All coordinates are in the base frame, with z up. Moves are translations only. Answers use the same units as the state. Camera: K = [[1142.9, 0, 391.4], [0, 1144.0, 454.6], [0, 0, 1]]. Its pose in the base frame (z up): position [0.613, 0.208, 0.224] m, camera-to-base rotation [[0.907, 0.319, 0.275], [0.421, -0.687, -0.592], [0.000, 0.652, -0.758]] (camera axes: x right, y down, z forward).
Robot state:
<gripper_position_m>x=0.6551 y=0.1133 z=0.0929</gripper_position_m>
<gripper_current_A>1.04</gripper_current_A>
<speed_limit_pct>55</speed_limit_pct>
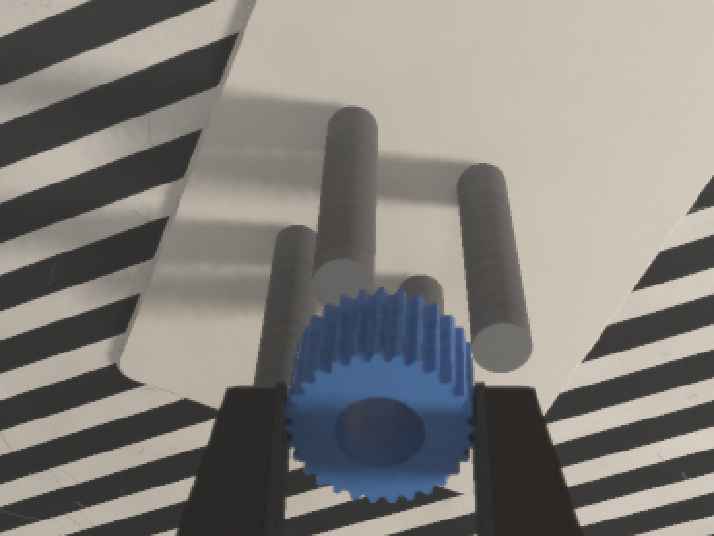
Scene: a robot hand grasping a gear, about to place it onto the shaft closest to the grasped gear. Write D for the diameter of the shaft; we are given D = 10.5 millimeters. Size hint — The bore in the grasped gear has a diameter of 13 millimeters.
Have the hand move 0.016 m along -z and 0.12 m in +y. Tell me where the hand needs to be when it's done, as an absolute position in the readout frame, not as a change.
x=0.6551 y=0.2333 z=0.0769
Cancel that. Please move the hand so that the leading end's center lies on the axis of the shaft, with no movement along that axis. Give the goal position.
x=0.6486 y=0.1111 z=0.0929
